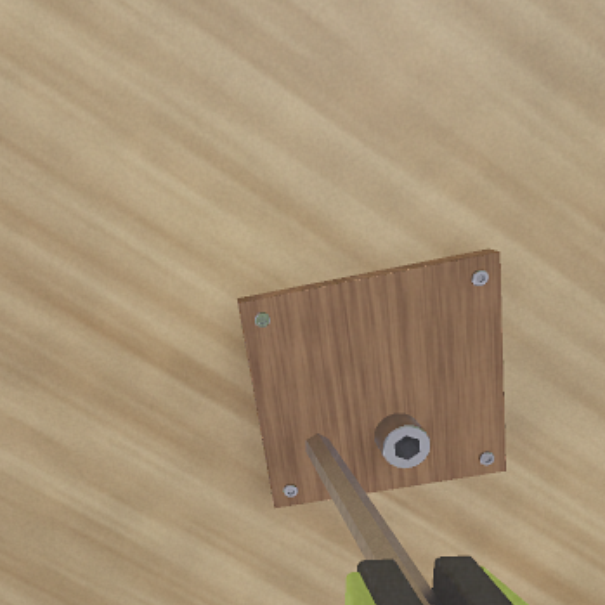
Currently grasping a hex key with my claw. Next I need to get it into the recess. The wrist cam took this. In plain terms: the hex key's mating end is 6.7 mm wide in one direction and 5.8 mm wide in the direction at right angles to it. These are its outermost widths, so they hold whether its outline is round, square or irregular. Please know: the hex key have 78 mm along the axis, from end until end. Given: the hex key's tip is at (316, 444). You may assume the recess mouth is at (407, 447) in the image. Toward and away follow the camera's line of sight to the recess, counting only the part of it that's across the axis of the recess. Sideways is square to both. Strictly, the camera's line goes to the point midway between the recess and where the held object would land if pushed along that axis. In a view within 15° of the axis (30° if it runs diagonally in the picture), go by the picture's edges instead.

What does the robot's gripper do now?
Swing the hex key's back end 4.3° to the left, pivoting on its tip. Roll it 9.3° anticlockwise, as seen from its back end. Move the hex key 19.8 mm to the right and 15.6 mm away from the viewer. Then guide it straight in.

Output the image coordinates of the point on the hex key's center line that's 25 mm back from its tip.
(342, 486)

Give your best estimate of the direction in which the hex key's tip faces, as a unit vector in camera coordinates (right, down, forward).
[-0.02, -0.29, 0.96]

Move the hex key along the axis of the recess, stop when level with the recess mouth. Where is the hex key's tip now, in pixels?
(313, 437)
